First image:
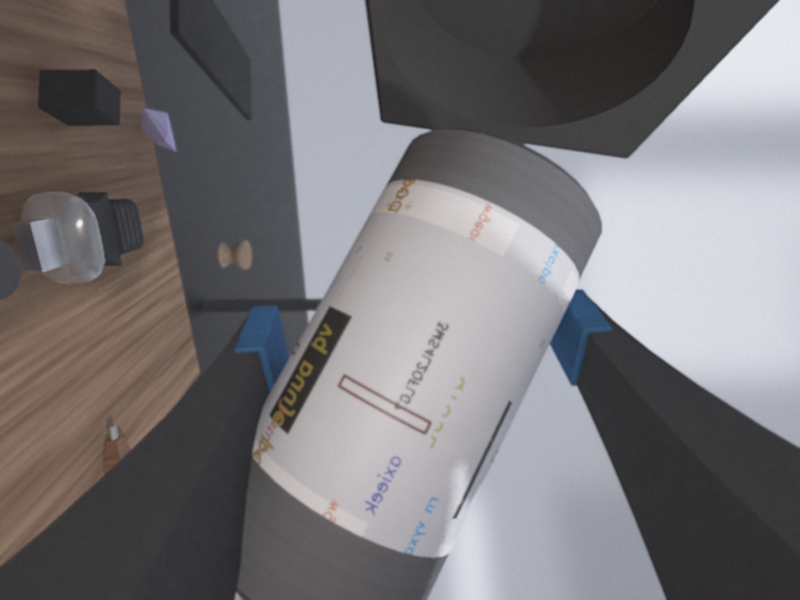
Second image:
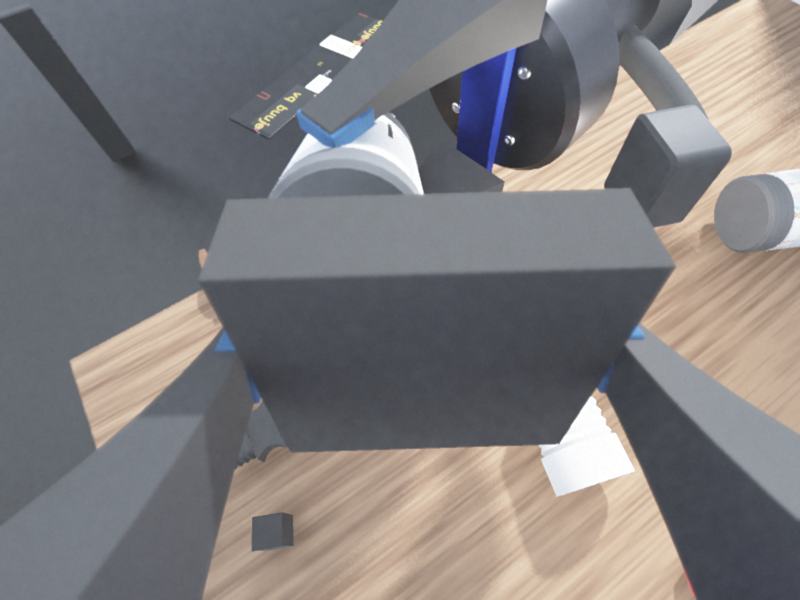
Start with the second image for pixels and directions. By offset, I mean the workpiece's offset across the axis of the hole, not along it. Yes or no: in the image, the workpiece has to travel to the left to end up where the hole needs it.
No
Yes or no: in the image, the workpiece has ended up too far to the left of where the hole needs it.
Yes
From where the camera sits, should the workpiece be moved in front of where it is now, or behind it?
behind
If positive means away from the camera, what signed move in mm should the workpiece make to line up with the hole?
+1.3 mm
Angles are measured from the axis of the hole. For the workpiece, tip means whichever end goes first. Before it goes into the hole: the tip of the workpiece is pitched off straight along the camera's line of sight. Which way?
Toward the lens
